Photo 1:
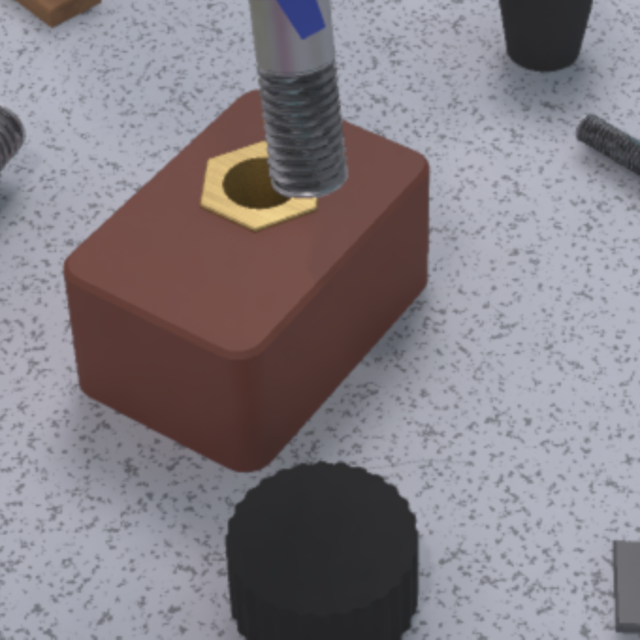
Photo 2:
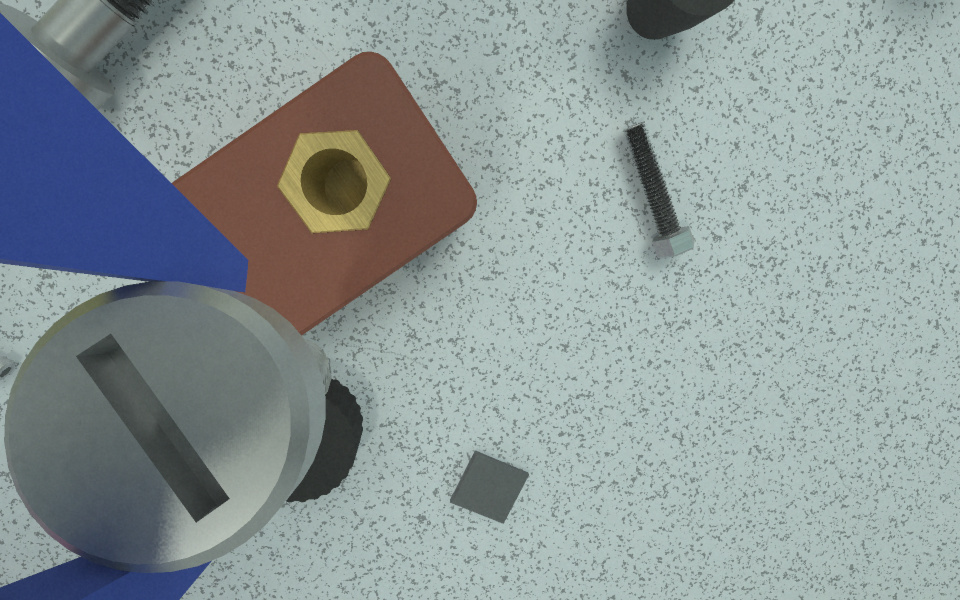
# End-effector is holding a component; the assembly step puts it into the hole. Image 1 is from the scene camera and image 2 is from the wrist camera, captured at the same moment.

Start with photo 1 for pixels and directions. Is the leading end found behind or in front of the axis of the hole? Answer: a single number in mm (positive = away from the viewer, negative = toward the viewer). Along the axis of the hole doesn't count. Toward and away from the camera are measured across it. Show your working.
Leading end at (309, 179), hole at (261, 182)
Gap along the axis ≈ 37.1 mm
Pushed straight in, it lands at (314, 309)
Its miss has a component of 128.7 px toward the viewer
Scale that way ≈ 3.19 px/mm
Offset = 128.7 / 3.19 = 40.3 mm
So: -40.3

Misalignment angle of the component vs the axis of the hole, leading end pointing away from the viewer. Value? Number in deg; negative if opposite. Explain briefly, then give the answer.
Leading end at (309, 179)
30 mm back along its center line: (294, 47)
If it were straight, that would be at (305, 64)
The difference has a component of 19.9 px away from the viewer
At about 3.27 px/mm, that's 19.9 / 3.27 = 6.1 mm
Its back end leans asin(6.1 / 30) = 12° that way, so its leading end points toward the viewer
So: -12
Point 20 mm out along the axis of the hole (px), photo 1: (257, 115)
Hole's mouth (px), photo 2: (334, 182)
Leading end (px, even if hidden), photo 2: (294, 373)
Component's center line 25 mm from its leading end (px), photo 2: (257, 388)
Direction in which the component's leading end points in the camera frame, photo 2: [-0.10, 0.04, 0.99]
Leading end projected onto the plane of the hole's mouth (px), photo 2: (327, 333)

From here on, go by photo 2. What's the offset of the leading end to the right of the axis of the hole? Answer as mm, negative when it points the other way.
-3.8

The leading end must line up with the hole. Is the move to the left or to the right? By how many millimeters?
3.8 mm right

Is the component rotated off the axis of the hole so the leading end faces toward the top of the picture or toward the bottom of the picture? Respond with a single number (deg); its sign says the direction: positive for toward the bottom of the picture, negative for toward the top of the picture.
12

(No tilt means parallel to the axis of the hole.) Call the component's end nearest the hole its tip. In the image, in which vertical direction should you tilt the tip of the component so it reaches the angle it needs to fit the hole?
Up
